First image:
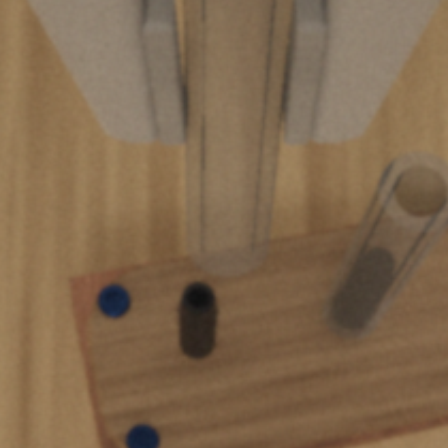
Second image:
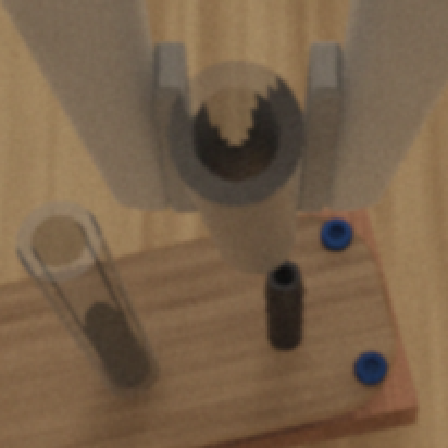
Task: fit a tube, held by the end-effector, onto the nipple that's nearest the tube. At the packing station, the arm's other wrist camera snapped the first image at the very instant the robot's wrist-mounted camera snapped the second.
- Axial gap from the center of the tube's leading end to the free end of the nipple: 13.8 mm

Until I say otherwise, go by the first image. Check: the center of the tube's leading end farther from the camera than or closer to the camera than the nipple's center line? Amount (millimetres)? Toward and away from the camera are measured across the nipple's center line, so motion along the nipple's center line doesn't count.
1.5 mm farther
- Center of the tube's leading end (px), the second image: [255, 232]
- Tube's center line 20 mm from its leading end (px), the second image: [248, 196]
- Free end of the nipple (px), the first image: [198, 297]

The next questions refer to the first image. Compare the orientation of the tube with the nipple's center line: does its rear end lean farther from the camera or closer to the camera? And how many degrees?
19° farther

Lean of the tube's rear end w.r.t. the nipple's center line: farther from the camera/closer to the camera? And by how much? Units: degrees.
19° farther
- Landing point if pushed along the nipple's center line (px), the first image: [222, 288]
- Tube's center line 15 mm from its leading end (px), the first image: [232, 142]
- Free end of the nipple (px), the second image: [284, 275]
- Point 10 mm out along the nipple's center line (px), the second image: [283, 237]
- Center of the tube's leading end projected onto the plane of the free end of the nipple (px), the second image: [259, 285]

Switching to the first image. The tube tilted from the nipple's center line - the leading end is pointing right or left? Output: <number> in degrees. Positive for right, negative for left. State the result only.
2
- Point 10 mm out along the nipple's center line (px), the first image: [199, 269]
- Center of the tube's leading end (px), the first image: [227, 246]
